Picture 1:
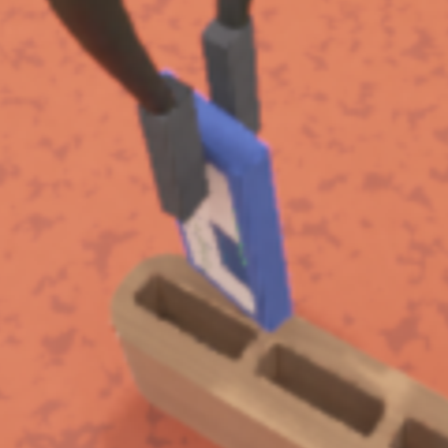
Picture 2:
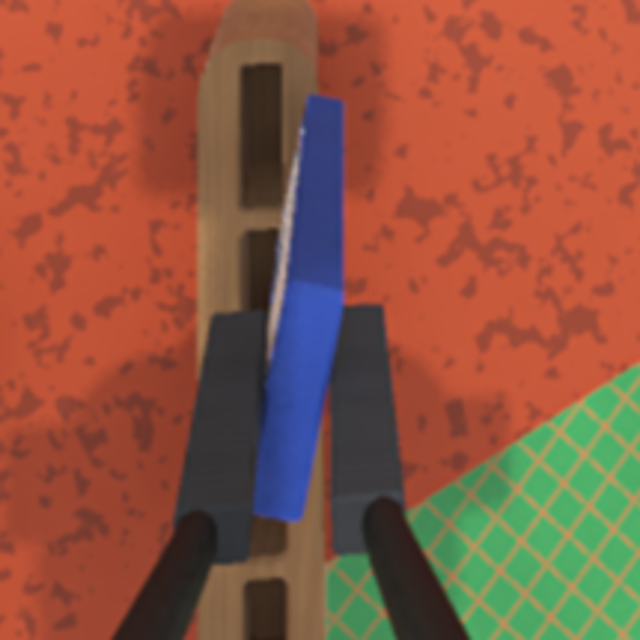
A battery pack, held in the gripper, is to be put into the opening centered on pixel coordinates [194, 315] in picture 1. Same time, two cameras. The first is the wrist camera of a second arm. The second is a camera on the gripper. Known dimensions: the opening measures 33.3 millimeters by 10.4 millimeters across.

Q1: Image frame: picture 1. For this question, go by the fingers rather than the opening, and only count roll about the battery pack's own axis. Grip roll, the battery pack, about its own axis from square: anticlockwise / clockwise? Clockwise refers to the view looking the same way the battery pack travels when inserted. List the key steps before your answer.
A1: Across its tip, its midline runs from [229, 295] to [250, 277]
Square in the fingers, that would run from [232, 297] to [247, 275]
So it's rolled about 13° clockwise
Answer: Clockwise
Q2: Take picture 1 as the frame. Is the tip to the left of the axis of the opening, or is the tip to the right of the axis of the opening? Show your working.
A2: Tip at [240, 286], opening at [194, 315]
Gap along the axis ≈ 2.0 mm
Pushed straight in, it lands at [240, 290]
Its miss has a component of 49.7 px to the right
Scale that way ≈ 3.85 px/mm
Offset = 49.7 / 3.85 = 12.9 mm
Answer: Right
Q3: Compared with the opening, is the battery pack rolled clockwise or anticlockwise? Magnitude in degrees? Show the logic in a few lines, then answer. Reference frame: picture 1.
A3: Across its tip, its midline runs from [229, 295] to [250, 277]
Matched to the opening, that would run from [232, 297] to [247, 275]
So it's rolled about 13° clockwise
Answer: Clockwise, 13°
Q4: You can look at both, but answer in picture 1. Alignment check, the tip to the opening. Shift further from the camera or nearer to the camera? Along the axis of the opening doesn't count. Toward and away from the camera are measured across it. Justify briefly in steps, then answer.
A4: Picture 1: tip at [240, 286], opening at [194, 315]
Picture 2: tip at [312, 165], opening at [261, 136]
Let g be the gap along the axis, d the offset away from picture 1's camera, and s the offset to the right in picture 1
s ≈ 12.9 mm
In picture 1 it looks 4.5 mm out along the axis: 0.47 g + 0.88 d - 0.05 s = 4.5
In picture 2 it looks 4.6 mm out along the axis: 0.44 g - 0.71 d + 0.55 s = 4.6
Solving: g = 2.0 mm, d = 4.8 mm
Answer: Nearer
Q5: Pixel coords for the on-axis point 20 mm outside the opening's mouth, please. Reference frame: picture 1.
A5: [185, 276]
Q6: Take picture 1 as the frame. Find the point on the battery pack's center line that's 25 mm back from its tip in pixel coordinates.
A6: [228, 236]
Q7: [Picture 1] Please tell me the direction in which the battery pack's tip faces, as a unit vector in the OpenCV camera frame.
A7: [0.10, 0.54, 0.83]
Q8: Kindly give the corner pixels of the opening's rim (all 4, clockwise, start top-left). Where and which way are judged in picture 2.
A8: [239, 65], [282, 63], [283, 208], [240, 211]
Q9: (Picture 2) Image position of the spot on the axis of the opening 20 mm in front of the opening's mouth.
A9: [254, 184]
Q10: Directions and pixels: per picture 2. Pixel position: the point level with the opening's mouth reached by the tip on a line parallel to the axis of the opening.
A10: [312, 161]
